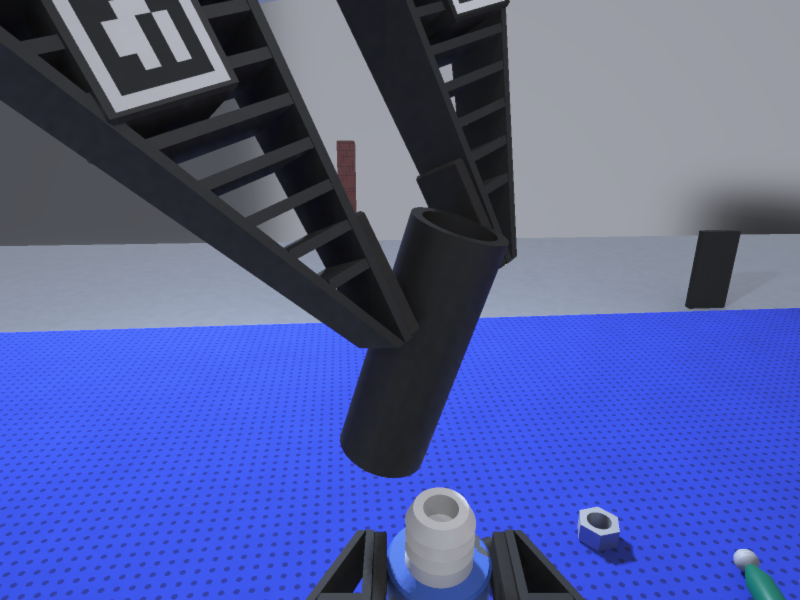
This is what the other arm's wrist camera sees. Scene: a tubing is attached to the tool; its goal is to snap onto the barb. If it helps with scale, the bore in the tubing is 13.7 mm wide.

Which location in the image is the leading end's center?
[381, 448]
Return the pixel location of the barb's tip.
[441, 507]
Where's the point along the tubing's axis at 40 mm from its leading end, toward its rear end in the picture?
[443, 271]
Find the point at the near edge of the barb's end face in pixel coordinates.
[442, 530]
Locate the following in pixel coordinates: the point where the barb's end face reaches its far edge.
[439, 487]
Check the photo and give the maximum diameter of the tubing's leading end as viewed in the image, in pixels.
86 px
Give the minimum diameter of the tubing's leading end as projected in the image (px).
53 px
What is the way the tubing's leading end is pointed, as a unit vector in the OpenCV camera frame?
[-0.29, 0.89, 0.36]
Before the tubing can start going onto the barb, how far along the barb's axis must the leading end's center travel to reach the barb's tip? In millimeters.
3 mm
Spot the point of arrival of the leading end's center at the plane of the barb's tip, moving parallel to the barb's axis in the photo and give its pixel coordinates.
[381, 459]
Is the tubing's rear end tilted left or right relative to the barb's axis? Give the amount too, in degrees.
right, 17°
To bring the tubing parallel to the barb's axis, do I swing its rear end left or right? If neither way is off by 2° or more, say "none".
left
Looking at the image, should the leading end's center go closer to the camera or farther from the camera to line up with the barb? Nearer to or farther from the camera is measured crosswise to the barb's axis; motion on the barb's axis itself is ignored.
closer
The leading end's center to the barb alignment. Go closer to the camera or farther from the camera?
closer
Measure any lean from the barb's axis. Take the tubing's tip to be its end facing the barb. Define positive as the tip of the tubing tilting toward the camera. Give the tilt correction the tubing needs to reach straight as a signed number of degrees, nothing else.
-2
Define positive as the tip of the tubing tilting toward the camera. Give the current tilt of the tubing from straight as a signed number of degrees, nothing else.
2
